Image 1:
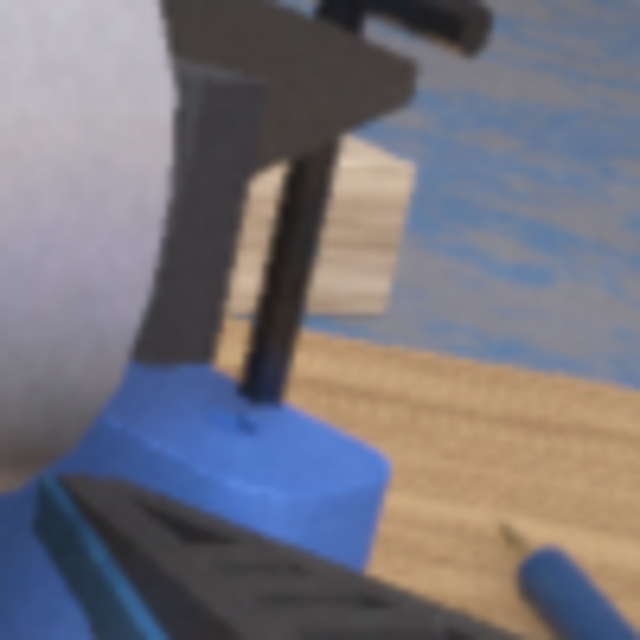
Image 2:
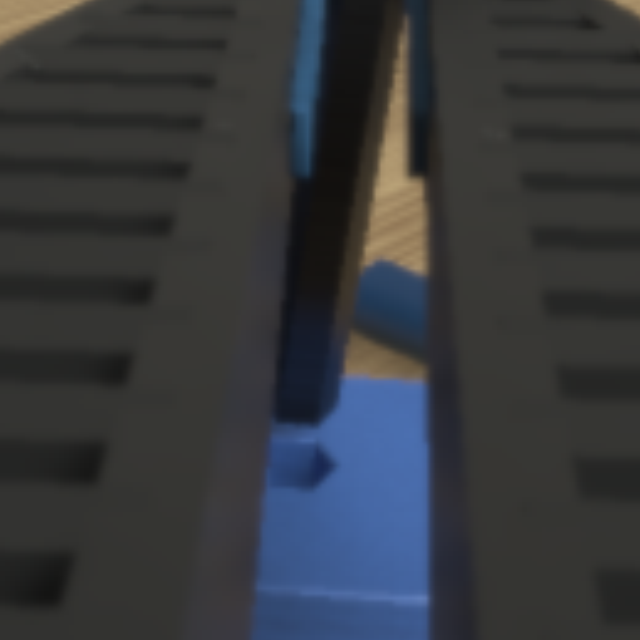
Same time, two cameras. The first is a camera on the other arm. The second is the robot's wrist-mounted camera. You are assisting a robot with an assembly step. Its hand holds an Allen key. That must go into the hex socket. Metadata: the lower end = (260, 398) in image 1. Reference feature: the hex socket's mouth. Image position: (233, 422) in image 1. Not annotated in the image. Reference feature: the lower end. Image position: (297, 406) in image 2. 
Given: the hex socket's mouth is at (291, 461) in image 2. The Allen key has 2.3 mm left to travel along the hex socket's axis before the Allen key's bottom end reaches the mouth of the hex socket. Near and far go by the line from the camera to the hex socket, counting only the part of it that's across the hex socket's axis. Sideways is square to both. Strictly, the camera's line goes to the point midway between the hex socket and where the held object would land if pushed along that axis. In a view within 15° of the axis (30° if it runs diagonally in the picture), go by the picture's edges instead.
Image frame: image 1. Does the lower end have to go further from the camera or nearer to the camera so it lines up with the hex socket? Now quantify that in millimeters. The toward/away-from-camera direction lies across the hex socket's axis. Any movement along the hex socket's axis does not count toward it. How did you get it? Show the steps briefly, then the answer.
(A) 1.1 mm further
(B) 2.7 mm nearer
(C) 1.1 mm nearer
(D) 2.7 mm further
Image 1: lower end at (260, 398), hex socket at (233, 422)
Image 2: lower end at (297, 406), hex socket at (291, 461)
Let g be the gap along the axis, d the offset away from image 1's camera, and s the offset to the right in image 1
s ≈ 2.2 mm
In image 1 it looks 3.0 mm out along the axis: 0.95 g + 0.32 d = 3.0
In image 2 it looks 0.2 mm across the axis (right is positive): -0.59 d + 0.81 s = 0.2
Solving: g = 2.3 mm, d = 2.7 mm
So: B

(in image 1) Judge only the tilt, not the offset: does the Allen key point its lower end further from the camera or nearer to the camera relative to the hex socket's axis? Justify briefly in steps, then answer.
If it were straight, the Allen key would be seen about 72° from end-on
It's seen about 66° from end-on
Its back end leans 72 - 66 = 6° nearer to the camera, so its lower end points further from the camera
So: Further

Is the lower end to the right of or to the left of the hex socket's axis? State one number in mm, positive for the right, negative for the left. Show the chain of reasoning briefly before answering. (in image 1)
Lower end at (260, 398), hex socket at (233, 422)
Gap along the axis ≈ 2.3 mm
Pushed straight in, it lands at (255, 418)
Its miss has a component of 21.1 px to the right
Scale that way ≈ 9.63 px/mm
Offset = 21.1 / 9.63 = 2.2 mm
So: 2.2
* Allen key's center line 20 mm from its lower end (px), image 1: (300, 217)
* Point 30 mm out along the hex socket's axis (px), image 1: (292, 137)
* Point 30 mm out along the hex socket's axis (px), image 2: (319, 84)
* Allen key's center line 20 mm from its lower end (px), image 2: (334, 176)
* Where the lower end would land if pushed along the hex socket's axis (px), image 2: (295, 432)

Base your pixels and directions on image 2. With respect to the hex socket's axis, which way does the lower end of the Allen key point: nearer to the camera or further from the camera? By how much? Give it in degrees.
4° further

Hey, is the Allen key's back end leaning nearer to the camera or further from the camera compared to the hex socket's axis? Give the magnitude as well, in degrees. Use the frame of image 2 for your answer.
4° nearer
